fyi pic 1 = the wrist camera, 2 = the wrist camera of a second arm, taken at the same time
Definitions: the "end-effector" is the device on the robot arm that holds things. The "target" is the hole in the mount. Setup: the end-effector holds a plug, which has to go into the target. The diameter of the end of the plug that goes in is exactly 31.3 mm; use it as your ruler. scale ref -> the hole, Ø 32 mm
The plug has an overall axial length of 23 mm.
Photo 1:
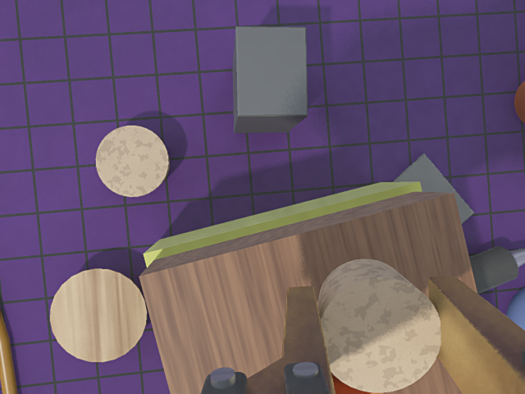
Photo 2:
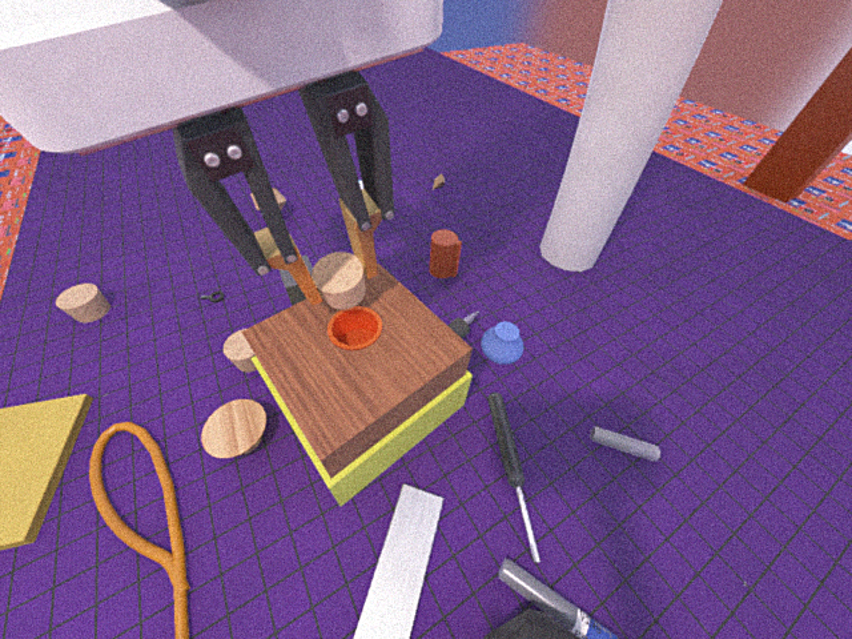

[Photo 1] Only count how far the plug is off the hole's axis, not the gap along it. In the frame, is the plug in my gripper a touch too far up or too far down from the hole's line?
up
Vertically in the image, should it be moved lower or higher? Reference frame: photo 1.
Lower
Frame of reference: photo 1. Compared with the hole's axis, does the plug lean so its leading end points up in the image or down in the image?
up
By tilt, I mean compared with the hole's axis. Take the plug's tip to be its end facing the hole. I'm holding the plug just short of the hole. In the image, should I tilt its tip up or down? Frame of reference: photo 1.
Down
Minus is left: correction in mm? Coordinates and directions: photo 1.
-1.4 mm
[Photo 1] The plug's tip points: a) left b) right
b
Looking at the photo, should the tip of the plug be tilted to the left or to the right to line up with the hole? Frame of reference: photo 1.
To the left.
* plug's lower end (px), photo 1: (363,302)
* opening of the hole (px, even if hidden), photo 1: (347,355)
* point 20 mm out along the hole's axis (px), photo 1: (365,379)
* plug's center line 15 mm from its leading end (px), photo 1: (373,323)
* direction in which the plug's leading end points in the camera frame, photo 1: [0.03, -0.17, 0.99]
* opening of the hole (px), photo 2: (355,326)
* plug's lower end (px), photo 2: (344,291)
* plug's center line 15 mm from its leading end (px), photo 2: (340,279)
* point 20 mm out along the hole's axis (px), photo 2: (351,307)
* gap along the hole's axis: 13.4 mm
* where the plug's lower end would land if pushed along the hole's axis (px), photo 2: (347,304)
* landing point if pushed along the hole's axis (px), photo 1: (351,292)
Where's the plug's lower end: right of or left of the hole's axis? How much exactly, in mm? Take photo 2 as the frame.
2.6 mm left
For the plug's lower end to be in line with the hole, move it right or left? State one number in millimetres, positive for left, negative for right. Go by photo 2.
-2.6
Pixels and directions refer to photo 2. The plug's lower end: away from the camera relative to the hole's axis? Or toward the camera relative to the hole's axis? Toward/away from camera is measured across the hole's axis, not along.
away
